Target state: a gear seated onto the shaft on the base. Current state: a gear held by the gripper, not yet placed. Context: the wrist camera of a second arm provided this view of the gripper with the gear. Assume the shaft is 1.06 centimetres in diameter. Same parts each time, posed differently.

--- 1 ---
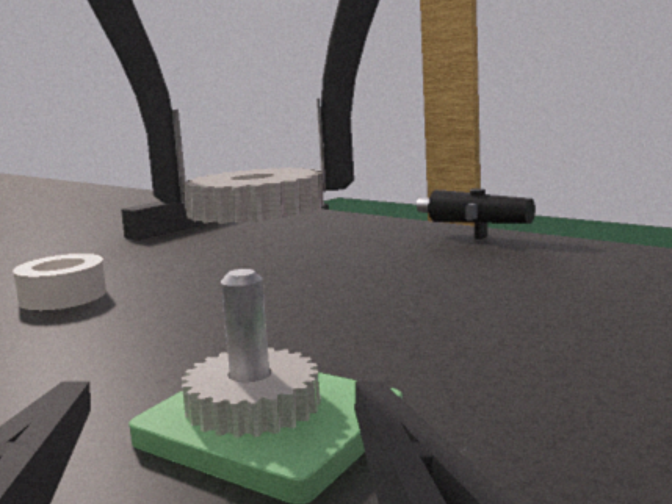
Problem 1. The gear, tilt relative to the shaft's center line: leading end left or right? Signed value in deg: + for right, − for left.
0

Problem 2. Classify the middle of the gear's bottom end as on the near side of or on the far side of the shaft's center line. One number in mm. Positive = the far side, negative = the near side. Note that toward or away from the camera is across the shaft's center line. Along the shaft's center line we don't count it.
7

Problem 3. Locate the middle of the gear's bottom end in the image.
(255, 209)

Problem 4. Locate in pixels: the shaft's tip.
(240, 272)

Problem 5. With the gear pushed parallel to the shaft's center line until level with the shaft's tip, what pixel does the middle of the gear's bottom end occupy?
(259, 264)

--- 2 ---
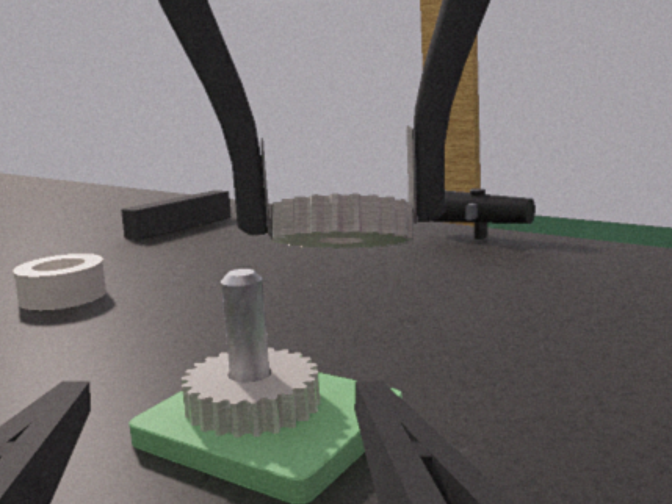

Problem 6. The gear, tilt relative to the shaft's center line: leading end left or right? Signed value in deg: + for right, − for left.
-5

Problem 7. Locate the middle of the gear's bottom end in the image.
(340, 240)

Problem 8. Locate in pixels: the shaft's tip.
(240, 272)

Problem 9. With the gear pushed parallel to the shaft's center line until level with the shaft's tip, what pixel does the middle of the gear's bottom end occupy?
(342, 264)

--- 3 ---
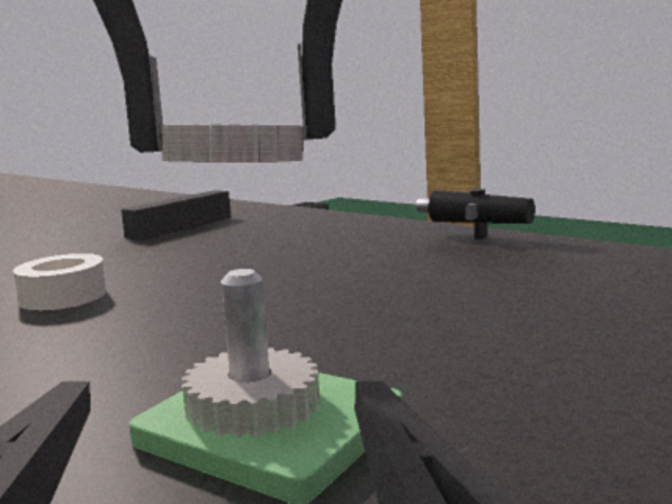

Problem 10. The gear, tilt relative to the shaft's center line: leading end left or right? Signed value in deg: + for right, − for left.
-5

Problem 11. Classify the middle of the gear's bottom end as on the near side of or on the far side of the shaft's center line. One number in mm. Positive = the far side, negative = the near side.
5

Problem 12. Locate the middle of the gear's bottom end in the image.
(232, 160)

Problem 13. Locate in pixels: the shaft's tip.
(240, 272)

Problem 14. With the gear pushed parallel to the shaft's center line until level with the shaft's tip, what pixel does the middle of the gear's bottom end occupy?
(242, 267)

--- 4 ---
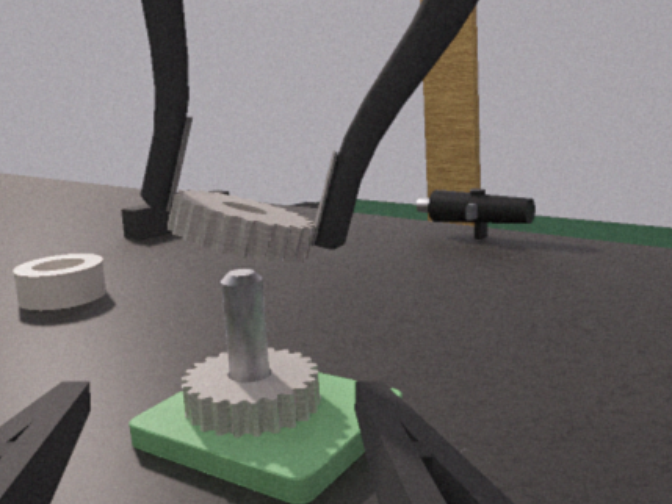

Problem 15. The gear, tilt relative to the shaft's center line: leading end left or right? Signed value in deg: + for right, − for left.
-18

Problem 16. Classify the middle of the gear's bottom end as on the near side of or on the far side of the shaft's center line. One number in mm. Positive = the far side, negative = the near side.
-2

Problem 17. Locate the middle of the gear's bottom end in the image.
(237, 241)

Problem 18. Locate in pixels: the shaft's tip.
(240, 272)

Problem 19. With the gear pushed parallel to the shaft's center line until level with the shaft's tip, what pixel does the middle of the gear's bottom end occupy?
(240, 274)

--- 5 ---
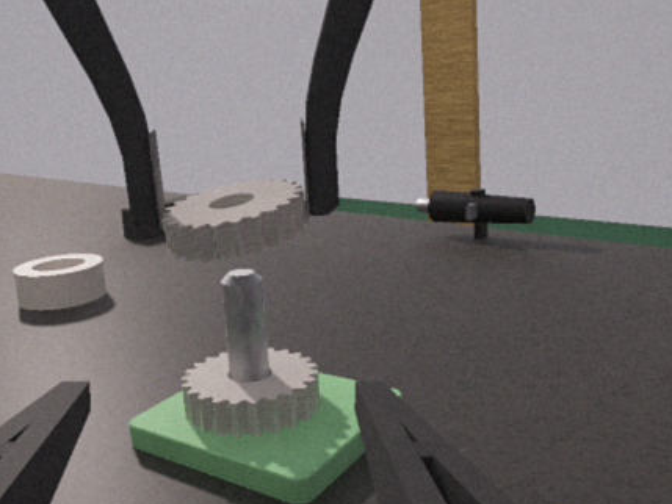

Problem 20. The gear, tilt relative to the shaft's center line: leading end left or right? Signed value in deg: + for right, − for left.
7

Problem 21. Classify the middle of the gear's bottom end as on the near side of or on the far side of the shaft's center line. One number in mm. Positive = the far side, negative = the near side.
0

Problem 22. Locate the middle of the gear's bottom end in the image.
(238, 233)

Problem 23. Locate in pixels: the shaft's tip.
(240, 272)

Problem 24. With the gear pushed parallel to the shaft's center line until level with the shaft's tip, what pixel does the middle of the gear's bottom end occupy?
(242, 272)

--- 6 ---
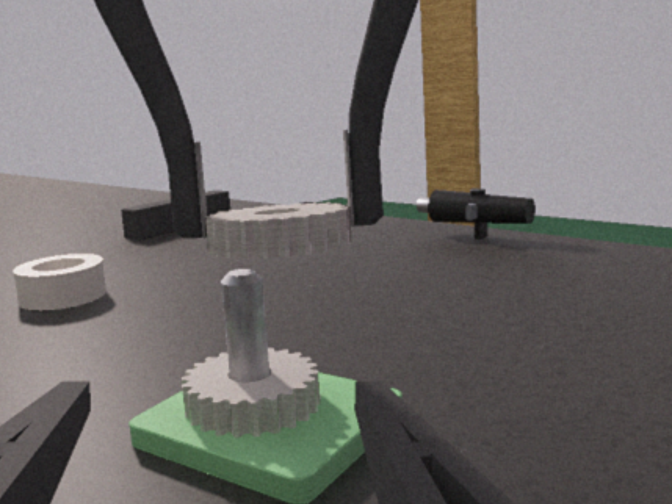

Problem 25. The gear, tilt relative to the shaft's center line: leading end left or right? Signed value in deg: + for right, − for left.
0

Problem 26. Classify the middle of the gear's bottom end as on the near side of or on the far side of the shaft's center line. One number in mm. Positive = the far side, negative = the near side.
-2

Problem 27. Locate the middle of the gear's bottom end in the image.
(279, 245)

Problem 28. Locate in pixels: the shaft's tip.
(240, 272)

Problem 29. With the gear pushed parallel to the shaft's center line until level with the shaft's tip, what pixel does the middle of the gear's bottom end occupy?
(281, 271)

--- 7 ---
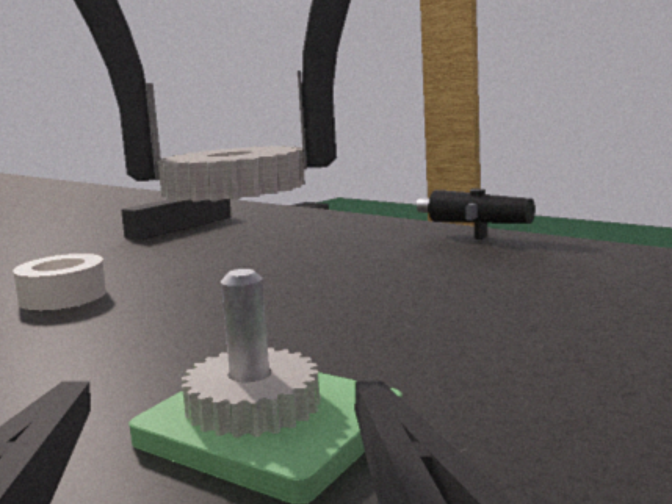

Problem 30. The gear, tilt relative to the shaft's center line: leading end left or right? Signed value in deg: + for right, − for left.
0

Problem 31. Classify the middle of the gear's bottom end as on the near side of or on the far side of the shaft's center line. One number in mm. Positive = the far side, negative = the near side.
0

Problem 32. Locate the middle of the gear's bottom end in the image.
(233, 188)

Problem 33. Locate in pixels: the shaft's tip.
(240, 272)

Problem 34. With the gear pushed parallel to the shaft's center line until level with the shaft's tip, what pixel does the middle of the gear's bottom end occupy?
(240, 272)
